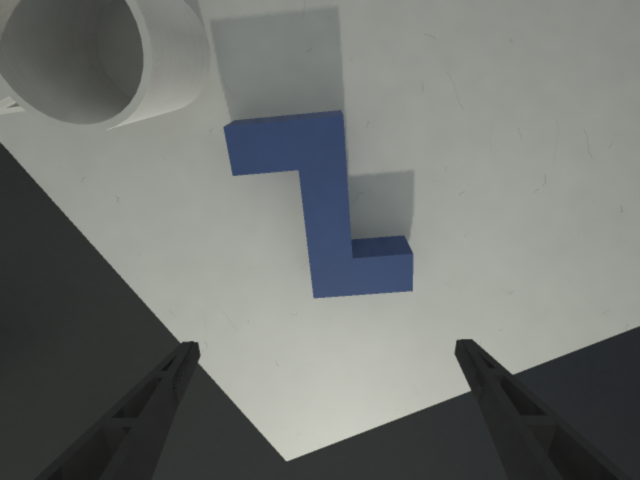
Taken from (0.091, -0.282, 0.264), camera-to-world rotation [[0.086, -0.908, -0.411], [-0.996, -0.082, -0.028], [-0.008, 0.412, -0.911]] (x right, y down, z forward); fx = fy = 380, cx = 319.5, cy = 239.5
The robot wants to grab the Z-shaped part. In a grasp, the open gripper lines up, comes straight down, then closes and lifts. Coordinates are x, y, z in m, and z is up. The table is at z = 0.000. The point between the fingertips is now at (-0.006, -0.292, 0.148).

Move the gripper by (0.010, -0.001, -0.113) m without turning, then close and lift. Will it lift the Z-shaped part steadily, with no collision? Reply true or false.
false
